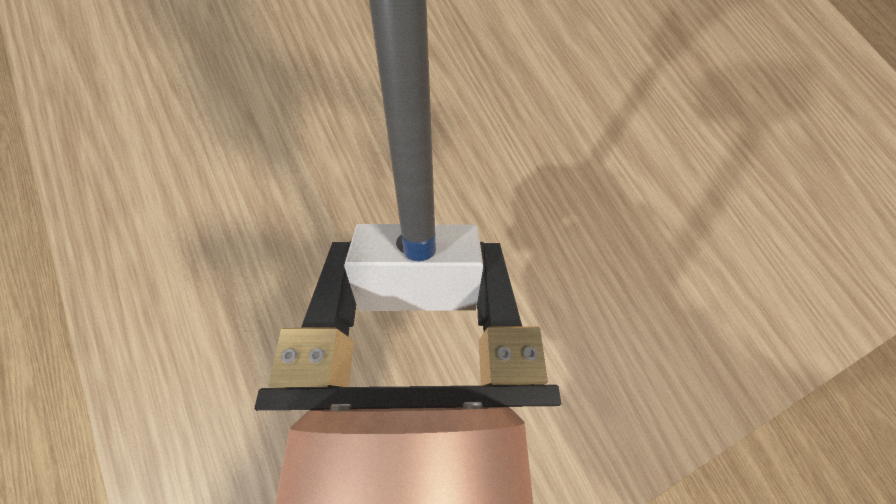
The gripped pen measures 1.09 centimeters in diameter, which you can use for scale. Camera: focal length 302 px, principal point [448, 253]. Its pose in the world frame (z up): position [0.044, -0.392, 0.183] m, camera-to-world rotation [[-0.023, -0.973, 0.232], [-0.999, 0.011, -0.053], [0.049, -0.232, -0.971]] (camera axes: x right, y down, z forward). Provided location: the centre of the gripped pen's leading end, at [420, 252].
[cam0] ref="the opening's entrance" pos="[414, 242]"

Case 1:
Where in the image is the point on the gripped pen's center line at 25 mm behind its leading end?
[414, 188]

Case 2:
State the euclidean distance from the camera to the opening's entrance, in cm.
10.8 cm

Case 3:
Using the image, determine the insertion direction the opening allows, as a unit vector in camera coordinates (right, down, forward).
[-0.03, 0.71, 0.71]

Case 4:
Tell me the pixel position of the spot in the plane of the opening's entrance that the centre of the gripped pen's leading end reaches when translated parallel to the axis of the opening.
[420, 253]

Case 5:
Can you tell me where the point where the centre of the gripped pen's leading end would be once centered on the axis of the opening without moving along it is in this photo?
[414, 240]

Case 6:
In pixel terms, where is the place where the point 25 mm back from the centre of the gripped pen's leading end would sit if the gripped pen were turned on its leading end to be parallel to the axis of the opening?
[416, 189]

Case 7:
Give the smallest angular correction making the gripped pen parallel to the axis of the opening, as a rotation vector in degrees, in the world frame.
[1, -2, -1]

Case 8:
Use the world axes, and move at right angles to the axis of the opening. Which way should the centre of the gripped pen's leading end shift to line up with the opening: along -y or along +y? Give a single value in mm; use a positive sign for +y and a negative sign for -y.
2

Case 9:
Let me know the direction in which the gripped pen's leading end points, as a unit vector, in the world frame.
[-0.55, -0.03, -0.84]

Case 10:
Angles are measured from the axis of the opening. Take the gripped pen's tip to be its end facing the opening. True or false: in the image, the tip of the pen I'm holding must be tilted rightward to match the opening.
False

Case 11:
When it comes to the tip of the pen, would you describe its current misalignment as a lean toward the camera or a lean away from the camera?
Toward

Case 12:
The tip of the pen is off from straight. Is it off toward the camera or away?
toward

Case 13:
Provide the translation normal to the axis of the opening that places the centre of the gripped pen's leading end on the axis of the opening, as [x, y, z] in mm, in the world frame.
[4.9, 2.2, -3.0]

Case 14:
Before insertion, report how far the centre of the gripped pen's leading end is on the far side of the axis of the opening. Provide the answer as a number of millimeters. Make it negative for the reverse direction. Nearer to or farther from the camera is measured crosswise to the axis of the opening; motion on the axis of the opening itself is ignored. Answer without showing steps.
-6

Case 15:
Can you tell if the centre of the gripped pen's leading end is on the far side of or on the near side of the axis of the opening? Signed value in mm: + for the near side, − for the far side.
6
